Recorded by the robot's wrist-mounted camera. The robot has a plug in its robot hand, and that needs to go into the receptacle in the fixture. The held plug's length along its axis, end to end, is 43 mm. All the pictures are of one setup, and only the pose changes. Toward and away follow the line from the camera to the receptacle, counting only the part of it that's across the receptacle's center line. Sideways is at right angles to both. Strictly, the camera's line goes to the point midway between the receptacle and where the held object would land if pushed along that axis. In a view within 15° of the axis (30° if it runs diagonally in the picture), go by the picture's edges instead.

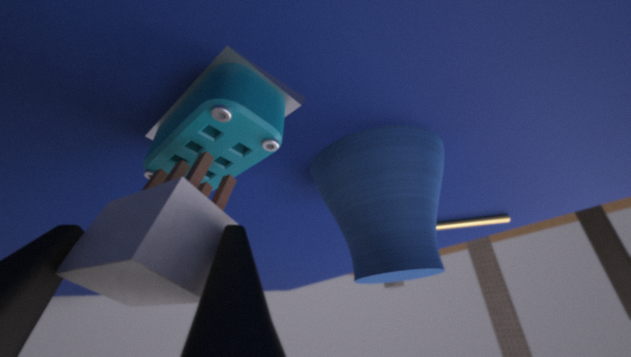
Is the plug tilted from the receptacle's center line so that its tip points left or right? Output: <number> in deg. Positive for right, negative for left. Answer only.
10
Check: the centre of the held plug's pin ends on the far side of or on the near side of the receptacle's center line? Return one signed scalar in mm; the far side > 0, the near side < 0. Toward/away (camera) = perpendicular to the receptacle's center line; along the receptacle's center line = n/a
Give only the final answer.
5
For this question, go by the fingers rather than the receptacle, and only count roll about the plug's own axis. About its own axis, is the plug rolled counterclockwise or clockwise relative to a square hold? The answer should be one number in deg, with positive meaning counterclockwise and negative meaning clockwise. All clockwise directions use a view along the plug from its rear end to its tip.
29
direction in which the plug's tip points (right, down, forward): [0.14, -0.73, 0.67]

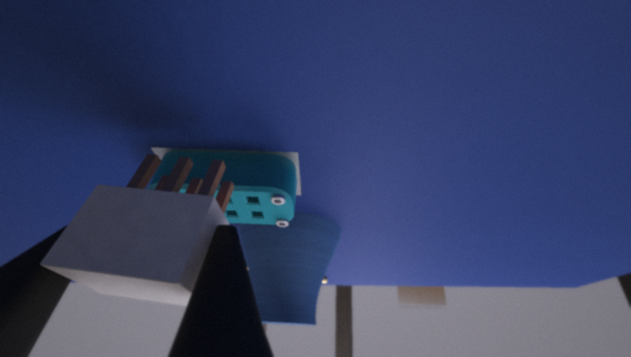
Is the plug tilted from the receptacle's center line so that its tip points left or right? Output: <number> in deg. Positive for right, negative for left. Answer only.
5
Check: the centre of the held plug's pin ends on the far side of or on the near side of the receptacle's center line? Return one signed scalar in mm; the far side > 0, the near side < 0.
-22
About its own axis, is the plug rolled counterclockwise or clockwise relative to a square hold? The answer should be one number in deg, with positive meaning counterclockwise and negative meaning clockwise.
2
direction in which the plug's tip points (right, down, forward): [0.14, -0.79, 0.60]

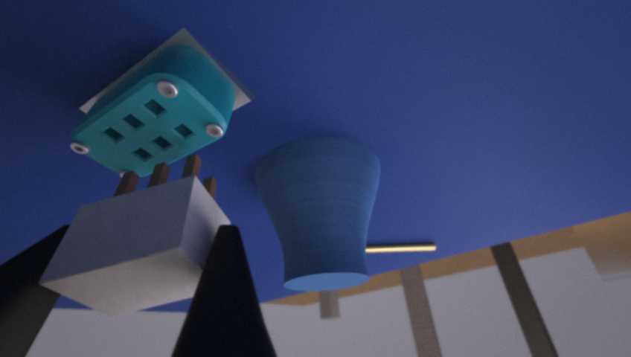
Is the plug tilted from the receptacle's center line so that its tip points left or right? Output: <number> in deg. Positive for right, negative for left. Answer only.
-3
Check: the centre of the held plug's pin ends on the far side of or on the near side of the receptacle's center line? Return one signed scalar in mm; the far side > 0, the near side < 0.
5
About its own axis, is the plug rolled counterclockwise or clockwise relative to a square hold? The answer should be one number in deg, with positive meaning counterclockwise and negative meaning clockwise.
13
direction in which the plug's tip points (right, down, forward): [-0.14, -0.70, 0.70]

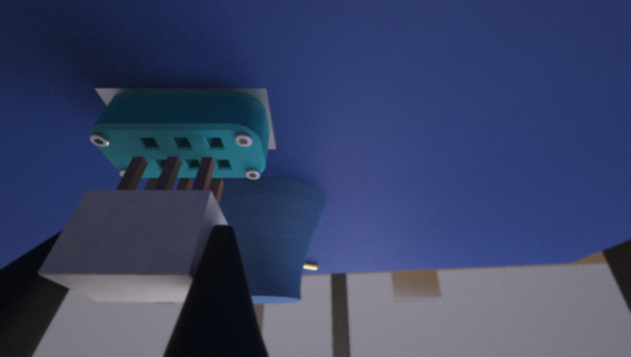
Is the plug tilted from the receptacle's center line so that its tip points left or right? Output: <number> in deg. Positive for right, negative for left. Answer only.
0
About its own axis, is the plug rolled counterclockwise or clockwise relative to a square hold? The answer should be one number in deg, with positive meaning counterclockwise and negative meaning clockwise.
0
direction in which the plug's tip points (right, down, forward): [0.00, -0.79, 0.61]

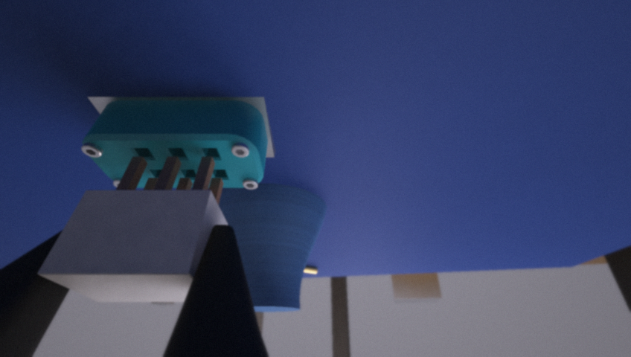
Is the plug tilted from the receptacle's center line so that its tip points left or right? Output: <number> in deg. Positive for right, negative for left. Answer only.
0
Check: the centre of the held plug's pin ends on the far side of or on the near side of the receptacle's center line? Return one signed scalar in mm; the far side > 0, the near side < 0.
0
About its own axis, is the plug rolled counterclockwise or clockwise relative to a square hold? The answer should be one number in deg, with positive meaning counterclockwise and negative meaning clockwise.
0
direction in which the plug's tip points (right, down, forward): [0.00, -0.79, 0.61]

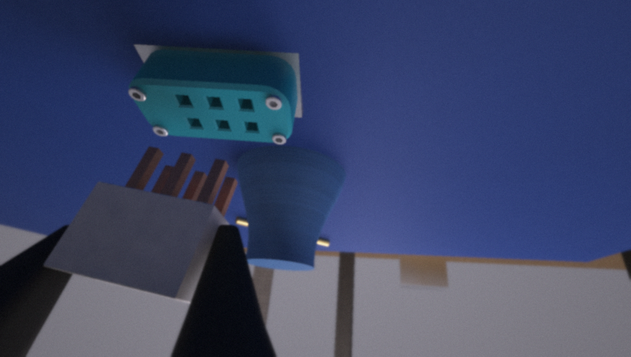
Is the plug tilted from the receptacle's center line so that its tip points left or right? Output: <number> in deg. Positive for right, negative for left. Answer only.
4
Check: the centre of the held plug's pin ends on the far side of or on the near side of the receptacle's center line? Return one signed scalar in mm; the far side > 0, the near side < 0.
3
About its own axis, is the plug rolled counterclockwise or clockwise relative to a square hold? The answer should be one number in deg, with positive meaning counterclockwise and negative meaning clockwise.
1
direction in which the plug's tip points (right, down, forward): [0.21, -0.86, 0.47]

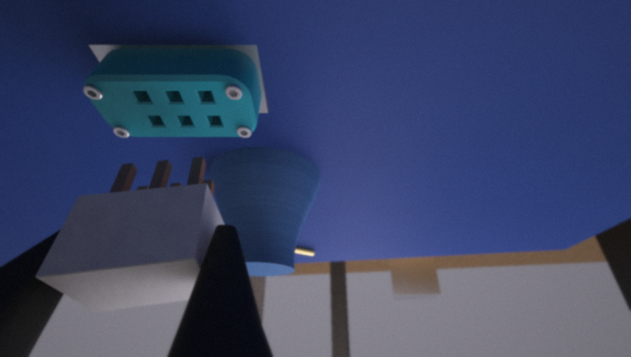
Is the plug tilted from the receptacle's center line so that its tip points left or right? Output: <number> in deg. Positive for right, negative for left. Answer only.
-3
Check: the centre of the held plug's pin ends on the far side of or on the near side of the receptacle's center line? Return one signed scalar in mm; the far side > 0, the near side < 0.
9
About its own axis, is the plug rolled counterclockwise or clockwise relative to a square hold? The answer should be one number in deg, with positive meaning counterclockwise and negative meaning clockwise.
0
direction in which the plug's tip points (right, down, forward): [-0.13, -0.73, 0.67]

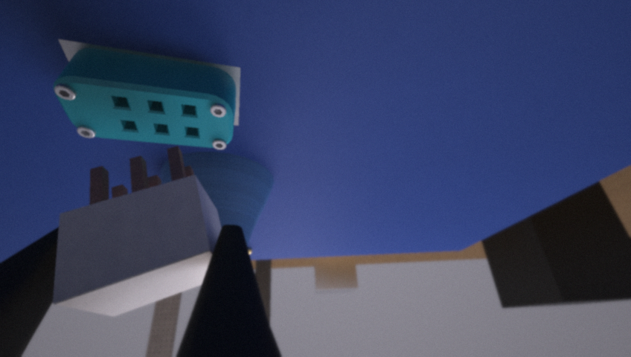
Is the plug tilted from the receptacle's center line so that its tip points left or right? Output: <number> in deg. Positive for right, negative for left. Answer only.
-16
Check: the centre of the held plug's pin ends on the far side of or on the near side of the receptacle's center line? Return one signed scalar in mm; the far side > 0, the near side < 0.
1
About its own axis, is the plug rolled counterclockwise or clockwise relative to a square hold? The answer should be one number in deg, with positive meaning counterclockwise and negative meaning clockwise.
-1
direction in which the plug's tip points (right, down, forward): [-0.36, -0.80, 0.48]
